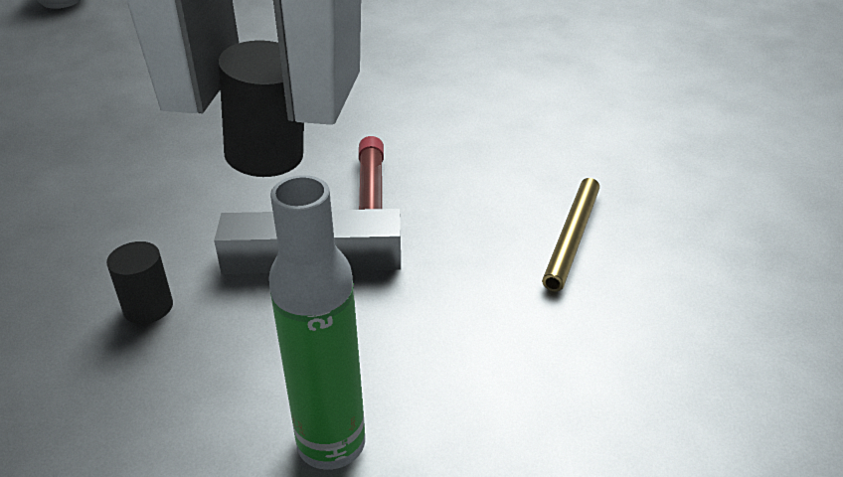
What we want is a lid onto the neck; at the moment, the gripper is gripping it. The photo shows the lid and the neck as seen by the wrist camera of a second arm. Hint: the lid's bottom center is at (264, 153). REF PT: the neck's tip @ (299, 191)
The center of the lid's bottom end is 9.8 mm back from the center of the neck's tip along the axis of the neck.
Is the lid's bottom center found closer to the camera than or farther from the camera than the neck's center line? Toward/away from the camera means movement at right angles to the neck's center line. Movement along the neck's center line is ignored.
farther
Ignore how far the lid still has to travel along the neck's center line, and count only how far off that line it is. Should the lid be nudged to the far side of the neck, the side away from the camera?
No
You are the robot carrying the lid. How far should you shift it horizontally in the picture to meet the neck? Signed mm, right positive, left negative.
+6.7 mm
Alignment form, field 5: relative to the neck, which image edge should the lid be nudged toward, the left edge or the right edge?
Right edge
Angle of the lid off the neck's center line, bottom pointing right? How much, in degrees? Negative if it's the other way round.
-6
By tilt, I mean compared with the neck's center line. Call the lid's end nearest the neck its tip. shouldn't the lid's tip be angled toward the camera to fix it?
yes
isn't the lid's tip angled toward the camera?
no
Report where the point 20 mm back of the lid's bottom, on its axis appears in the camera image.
(262, 74)
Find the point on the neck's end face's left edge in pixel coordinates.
(270, 195)
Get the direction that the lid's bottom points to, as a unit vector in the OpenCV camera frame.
[-0.12, 0.74, 0.66]
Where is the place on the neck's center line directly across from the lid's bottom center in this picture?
(295, 155)
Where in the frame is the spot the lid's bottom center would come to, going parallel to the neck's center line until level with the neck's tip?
(269, 190)
